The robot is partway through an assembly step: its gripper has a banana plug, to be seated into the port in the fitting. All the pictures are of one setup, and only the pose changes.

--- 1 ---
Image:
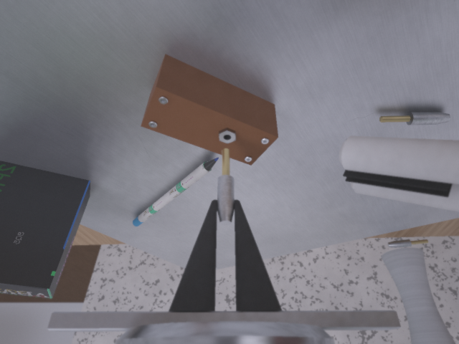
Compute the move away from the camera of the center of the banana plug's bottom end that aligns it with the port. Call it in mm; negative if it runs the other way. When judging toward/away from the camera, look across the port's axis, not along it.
2.3
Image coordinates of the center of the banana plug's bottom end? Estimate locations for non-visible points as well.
x=225, y=149
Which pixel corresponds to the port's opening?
x=227, y=137

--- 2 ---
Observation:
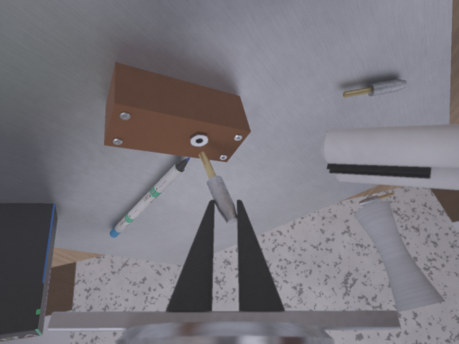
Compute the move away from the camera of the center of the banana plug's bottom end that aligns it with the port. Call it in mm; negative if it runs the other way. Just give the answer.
-1.4
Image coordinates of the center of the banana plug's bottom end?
x=202, y=153
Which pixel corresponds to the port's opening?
x=199, y=140

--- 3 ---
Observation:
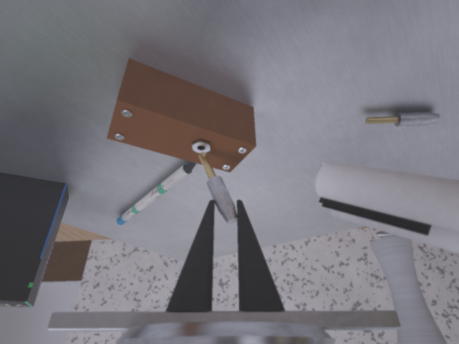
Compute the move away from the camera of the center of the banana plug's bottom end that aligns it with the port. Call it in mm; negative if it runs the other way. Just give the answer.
-2.9
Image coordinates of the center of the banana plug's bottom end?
x=201, y=153
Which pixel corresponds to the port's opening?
x=201, y=147

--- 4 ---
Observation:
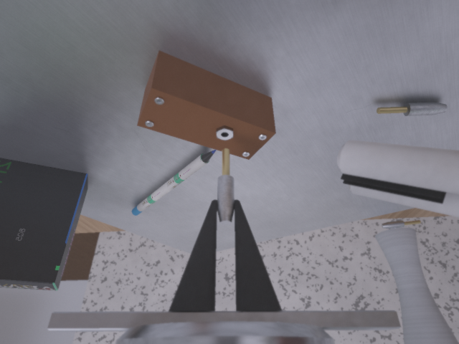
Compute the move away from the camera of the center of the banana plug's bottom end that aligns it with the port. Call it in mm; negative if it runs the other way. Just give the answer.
1.9
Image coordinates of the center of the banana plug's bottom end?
x=225, y=149
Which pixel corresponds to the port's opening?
x=224, y=134

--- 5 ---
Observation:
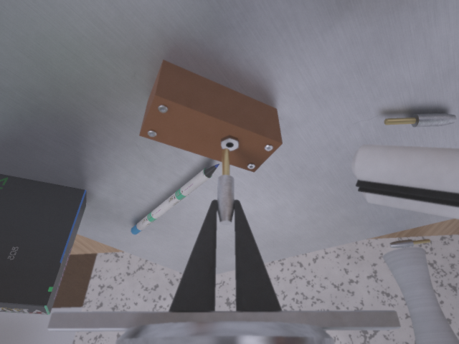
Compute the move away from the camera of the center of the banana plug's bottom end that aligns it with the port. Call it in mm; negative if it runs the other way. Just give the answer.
0.3
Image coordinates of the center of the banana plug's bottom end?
x=225, y=149
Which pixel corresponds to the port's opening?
x=229, y=144

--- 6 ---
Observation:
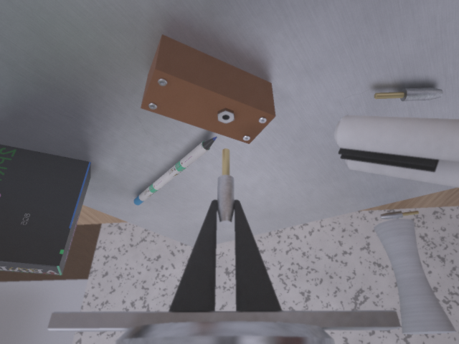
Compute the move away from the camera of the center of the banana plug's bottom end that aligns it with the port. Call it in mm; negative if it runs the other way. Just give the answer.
0.0
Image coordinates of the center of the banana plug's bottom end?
x=225, y=149
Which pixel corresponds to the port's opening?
x=225, y=117

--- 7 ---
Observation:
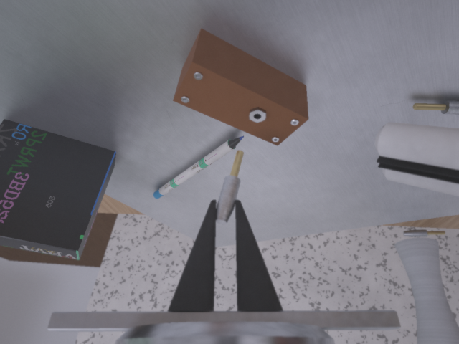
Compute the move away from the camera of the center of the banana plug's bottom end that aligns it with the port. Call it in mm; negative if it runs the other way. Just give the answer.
-3.2
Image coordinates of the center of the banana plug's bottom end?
x=240, y=151
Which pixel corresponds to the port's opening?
x=257, y=116

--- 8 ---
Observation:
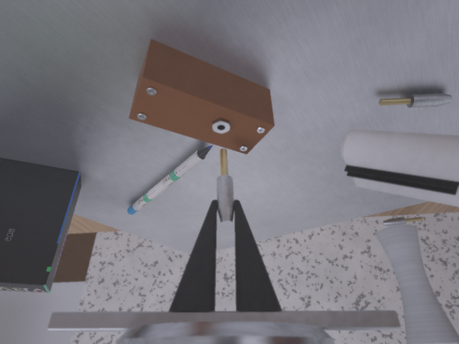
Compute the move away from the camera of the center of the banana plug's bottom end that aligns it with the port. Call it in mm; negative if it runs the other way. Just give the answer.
-5.7
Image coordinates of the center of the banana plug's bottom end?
x=223, y=149
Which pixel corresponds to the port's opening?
x=221, y=127
